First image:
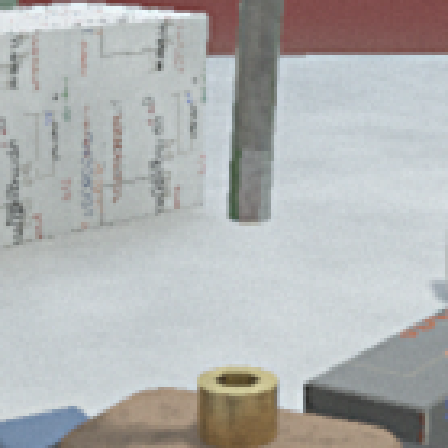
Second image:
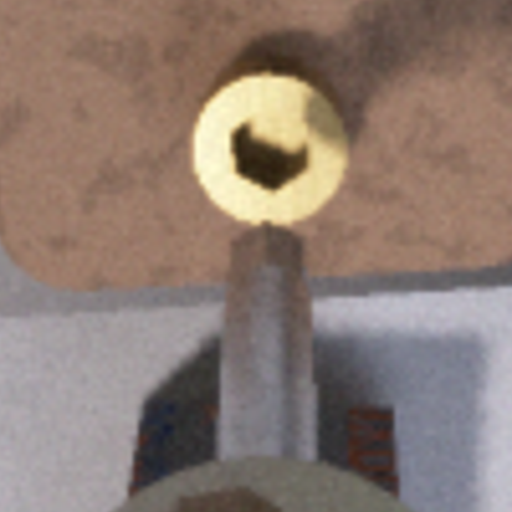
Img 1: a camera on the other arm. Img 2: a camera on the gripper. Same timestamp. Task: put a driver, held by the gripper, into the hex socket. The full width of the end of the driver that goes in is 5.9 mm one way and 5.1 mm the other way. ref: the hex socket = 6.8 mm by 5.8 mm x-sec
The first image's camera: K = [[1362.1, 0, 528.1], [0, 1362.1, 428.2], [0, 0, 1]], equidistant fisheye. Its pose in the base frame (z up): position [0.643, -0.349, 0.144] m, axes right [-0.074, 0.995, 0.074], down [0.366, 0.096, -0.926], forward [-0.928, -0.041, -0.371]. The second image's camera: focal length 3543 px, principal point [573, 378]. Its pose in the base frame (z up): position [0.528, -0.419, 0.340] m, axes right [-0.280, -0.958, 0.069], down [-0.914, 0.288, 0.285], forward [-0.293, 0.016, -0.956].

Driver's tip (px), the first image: [248, 221]
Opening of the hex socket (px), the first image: [237, 379]
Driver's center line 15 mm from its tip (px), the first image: [254, 111]
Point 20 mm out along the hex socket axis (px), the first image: [238, 239]
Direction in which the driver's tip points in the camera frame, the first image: [-0.09, 0.95, 0.30]
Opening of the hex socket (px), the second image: [270, 150]
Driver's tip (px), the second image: [268, 257]
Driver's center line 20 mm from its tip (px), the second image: [267, 357]
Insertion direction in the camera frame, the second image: [-0.07, -0.29, 0.96]
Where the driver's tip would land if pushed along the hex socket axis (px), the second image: [272, 184]
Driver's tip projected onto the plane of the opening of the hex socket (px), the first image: [246, 374]

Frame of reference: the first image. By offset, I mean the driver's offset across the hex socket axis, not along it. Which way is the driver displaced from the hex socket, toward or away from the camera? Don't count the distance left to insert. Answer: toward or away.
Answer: away

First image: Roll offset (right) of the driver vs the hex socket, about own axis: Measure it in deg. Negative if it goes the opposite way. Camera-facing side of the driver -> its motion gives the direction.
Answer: 0

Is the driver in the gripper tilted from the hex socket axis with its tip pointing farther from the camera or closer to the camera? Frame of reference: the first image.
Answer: Closer
